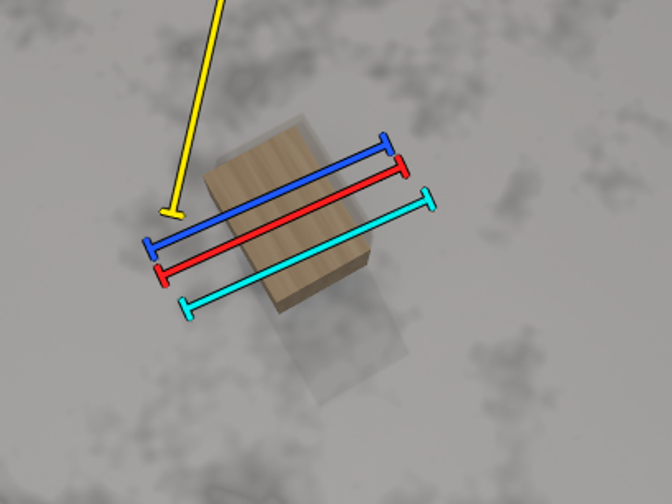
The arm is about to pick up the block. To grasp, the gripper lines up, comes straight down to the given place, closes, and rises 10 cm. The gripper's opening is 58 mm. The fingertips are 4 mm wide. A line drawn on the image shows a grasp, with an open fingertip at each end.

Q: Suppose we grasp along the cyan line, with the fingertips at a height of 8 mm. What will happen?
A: It's held firmly, and lifts cleanly.
